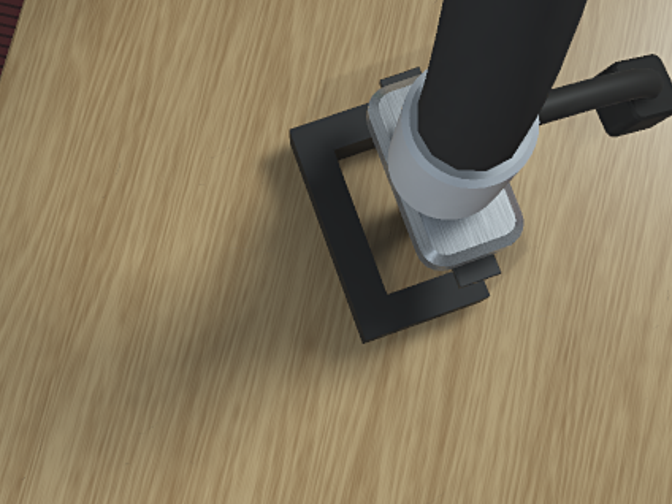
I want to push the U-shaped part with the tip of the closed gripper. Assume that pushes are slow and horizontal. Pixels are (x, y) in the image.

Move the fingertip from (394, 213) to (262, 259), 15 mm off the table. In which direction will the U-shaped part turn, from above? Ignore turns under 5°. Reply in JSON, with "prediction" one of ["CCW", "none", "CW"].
{"prediction": "none"}

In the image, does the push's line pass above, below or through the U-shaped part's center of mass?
Through it

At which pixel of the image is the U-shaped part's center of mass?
(369, 222)
